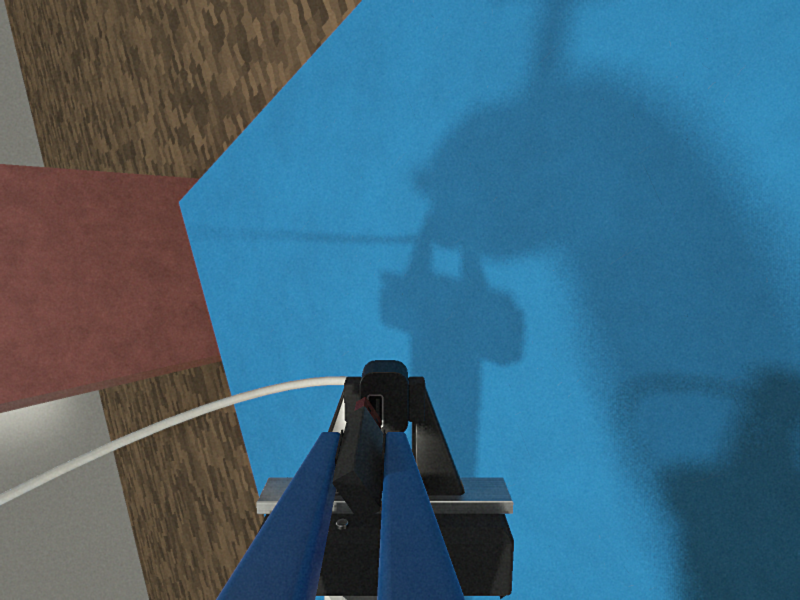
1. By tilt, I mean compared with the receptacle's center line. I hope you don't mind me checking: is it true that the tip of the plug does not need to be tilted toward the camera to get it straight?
Yes
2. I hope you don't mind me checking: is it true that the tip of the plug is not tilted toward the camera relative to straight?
No
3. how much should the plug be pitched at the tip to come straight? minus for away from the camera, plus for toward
-3°
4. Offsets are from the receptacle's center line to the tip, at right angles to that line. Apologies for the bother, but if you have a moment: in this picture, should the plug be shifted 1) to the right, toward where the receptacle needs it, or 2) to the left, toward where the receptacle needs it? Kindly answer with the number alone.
1
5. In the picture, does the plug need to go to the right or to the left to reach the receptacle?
It needs to go to the right.
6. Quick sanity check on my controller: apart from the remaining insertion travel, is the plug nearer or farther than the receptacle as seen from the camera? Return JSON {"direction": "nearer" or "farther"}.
{"direction": "nearer"}
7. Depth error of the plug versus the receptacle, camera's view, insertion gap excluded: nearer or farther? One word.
nearer
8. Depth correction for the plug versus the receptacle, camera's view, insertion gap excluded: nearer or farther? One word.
farther
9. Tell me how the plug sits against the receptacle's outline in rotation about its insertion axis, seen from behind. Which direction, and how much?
Counterclockwise, 31 degrees
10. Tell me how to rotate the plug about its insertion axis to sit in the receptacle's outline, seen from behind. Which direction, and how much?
Clockwise, 31 degrees
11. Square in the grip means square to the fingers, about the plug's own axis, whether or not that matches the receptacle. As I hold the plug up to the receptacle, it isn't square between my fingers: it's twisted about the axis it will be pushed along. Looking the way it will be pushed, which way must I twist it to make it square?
Clockwise
